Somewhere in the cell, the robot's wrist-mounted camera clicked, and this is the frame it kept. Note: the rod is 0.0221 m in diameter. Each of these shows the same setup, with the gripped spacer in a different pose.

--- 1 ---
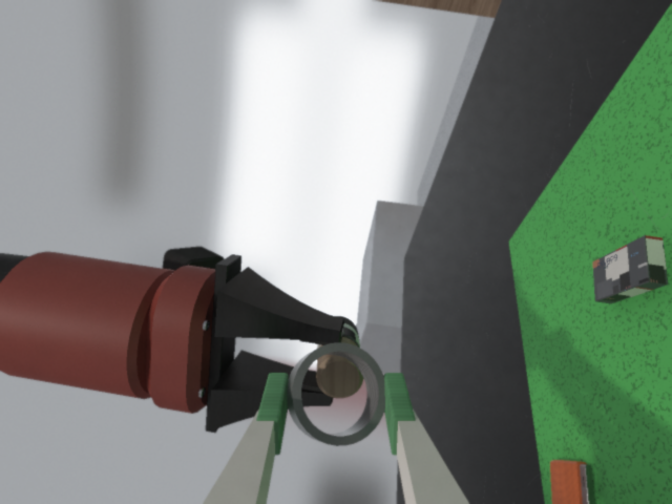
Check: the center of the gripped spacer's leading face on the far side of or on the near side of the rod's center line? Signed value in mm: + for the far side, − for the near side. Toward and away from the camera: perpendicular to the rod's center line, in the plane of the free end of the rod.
-0.2

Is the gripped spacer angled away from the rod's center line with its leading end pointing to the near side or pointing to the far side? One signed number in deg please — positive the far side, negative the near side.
+30
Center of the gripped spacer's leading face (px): (331, 393)
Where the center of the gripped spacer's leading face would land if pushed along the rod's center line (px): (331, 379)
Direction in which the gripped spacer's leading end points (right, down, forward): [-0.27, 0.31, 0.91]
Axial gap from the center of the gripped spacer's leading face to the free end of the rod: 12.5 mm

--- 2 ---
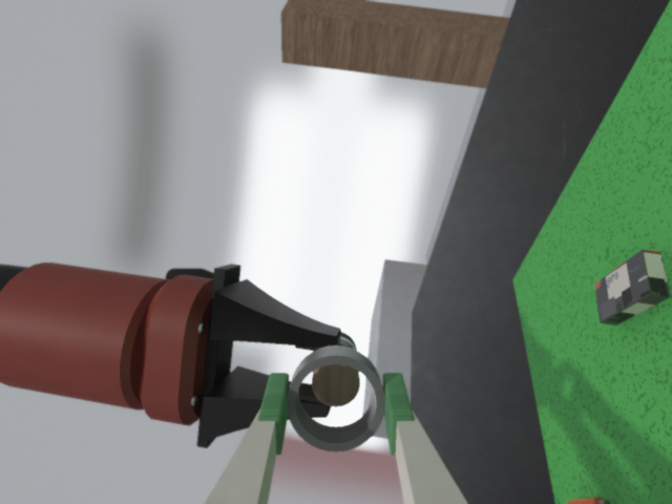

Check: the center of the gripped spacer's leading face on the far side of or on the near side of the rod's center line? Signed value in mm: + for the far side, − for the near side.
0.0

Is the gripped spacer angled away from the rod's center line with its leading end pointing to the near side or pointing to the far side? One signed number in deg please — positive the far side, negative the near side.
0
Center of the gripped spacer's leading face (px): (335, 390)
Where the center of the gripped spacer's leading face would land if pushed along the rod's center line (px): (335, 384)
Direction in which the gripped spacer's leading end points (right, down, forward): [0.00, -0.07, 1.00]
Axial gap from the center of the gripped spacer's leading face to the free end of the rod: 6.3 mm

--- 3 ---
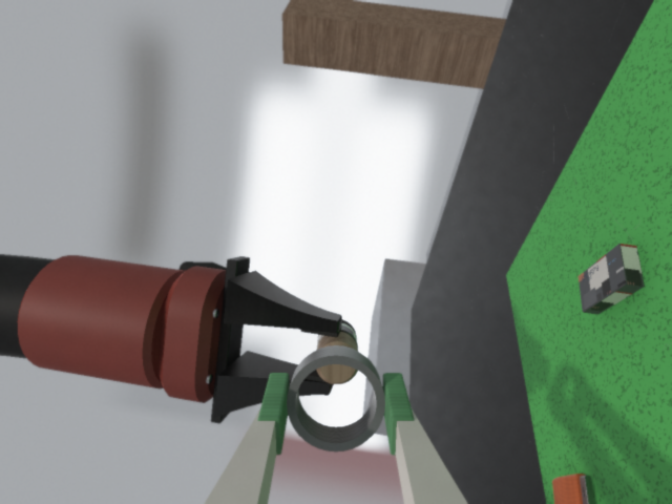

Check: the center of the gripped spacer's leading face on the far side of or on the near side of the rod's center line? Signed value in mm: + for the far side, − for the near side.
+2.4

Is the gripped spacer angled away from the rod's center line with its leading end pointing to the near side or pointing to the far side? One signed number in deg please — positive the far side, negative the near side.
0
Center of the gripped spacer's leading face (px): (336, 390)
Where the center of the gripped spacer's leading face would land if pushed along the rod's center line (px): (336, 369)
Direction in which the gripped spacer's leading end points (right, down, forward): [0.00, -0.07, 1.00]
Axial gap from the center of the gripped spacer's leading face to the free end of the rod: 27.5 mm
